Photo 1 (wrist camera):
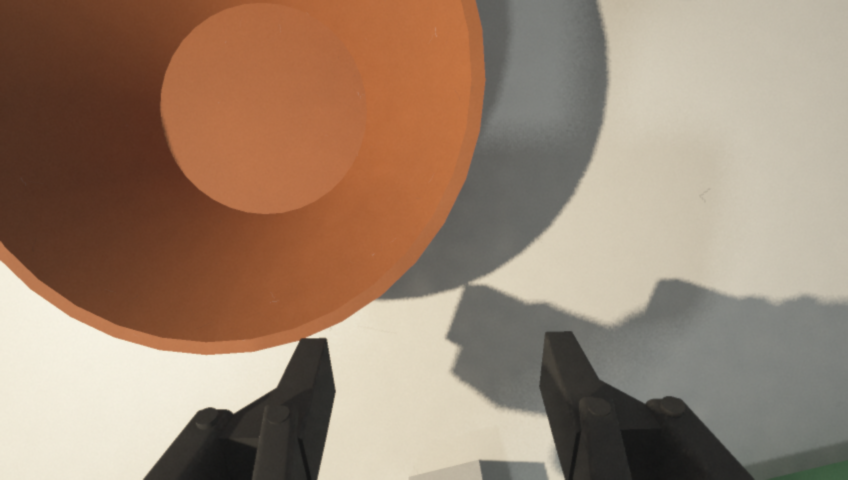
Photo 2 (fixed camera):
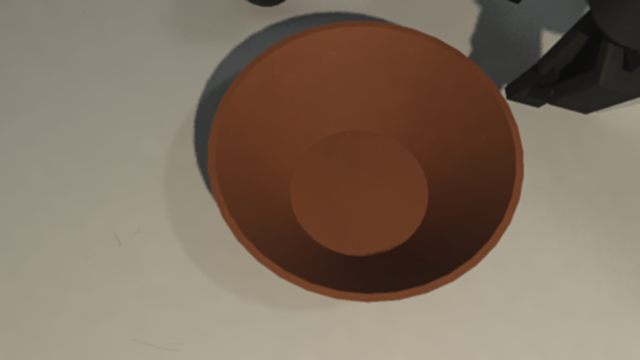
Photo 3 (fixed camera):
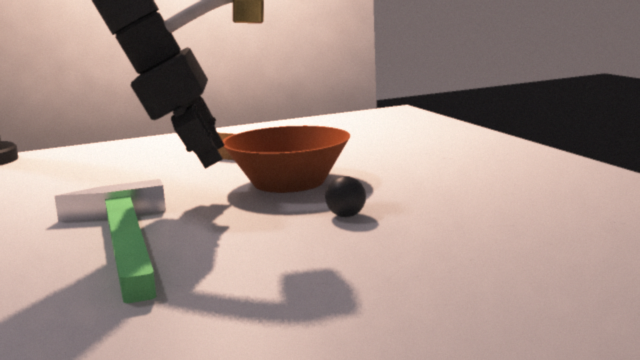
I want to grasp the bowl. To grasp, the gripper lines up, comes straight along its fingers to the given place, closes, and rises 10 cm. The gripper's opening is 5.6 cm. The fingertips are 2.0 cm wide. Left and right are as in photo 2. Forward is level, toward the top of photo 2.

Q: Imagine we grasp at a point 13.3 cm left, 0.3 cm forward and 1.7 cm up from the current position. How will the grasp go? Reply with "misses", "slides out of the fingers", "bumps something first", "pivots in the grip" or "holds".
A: misses
